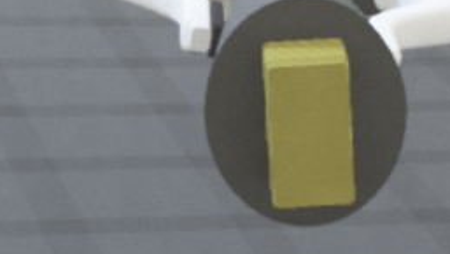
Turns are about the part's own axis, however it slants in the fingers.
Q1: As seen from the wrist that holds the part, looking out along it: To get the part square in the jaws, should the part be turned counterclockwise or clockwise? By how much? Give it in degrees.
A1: counterclockwise, 12.4 degrees
